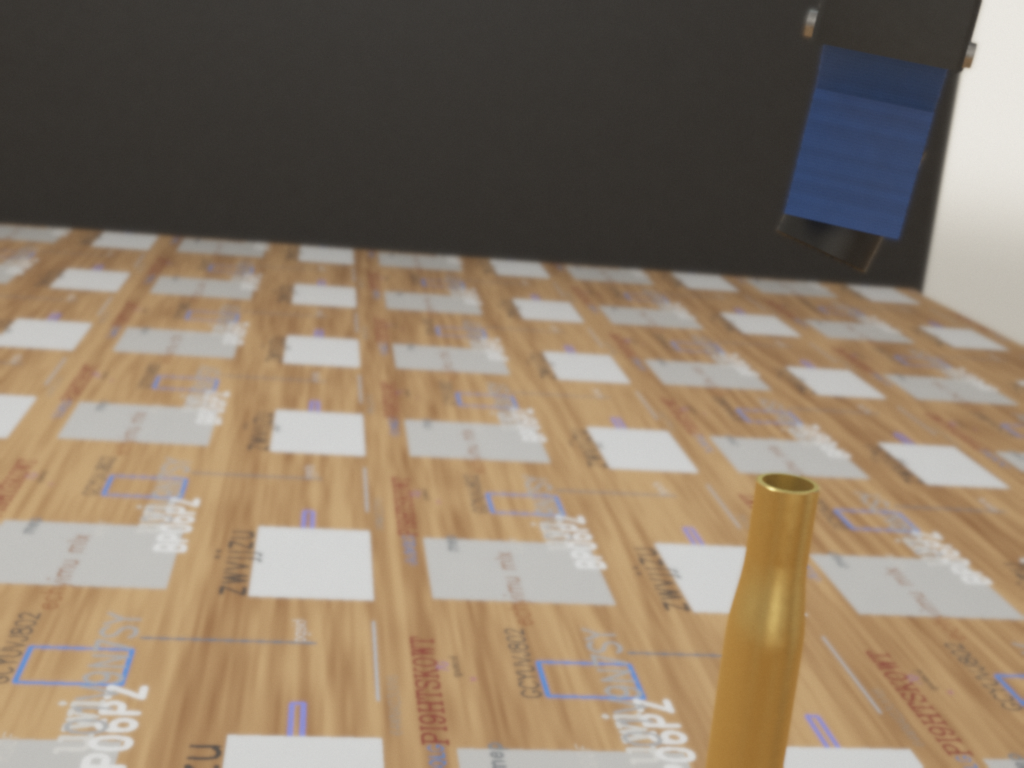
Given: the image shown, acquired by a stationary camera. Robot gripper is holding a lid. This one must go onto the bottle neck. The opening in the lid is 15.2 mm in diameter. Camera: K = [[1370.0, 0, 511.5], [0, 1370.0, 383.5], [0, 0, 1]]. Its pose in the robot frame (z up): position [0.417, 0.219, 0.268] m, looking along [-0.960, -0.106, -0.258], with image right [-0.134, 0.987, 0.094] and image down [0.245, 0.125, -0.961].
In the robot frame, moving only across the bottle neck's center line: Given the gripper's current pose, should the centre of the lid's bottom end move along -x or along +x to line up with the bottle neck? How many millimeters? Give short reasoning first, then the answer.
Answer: Move right ≈ 0.7 mm, along [0.10, 0.99, 0.00]
Move to the far side ≈ -4.1 mm, along [-0.99, 0.10, 0.00]
x: 0.7 × 0.1 + -4.1 × -0.99 = 4.1 mm
Answer: +x, 4.1 mm

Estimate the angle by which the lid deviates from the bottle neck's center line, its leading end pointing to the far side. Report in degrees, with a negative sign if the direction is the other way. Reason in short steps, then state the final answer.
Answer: If it were straight, the lid would be seen about 82° from end-on
It's seen about 91° from end-on
Its rear end leans 91 - 82 = 9° to the far side, so its leading end points to the near side
Answer: -9

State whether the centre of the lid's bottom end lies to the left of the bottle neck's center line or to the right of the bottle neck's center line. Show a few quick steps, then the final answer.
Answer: Leading end at (820, 251), bottle neck at (788, 482)
Gap along the axis ≈ 48.2 mm
Pushed straight on, it lands at (785, 476)
Its miss has a component of 3.5 px left
Scale that way ≈ 4.85 px/mm
Offset = 3.5 / 4.85 = 0.7 mm
Answer: Left

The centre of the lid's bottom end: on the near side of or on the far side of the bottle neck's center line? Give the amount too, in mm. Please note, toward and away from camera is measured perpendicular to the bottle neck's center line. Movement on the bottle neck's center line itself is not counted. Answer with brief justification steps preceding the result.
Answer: Leading end at (820, 251), bottle neck at (788, 482)
Gap along the axis ≈ 48.2 mm
Pushed straight on, it lands at (785, 476)
Its miss has a component of 5.9 px to the far side
Scale that way ≈ 1.42 px/mm
Offset = 5.9 / 1.42 = 4.2 mm
Answer: Far side, 4.2 mm

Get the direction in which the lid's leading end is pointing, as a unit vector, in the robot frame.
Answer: [0.11, -0.32, -0.94]

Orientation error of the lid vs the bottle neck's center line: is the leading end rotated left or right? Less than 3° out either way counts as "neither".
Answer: Left

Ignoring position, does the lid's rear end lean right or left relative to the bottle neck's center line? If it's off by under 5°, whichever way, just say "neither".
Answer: Right

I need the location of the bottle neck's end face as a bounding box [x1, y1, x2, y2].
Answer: [756, 472, 820, 493]

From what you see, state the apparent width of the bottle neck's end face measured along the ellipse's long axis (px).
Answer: 65 px

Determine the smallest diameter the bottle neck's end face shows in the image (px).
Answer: 19 px

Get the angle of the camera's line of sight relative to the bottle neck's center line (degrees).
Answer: 72°

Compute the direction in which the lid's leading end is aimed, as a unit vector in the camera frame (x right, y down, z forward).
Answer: [-0.42, 0.89, 0.17]

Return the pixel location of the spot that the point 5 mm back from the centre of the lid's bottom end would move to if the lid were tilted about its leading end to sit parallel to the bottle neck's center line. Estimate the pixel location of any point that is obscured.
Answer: (823, 227)

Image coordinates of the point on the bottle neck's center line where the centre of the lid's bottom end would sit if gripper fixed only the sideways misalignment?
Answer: (823, 255)
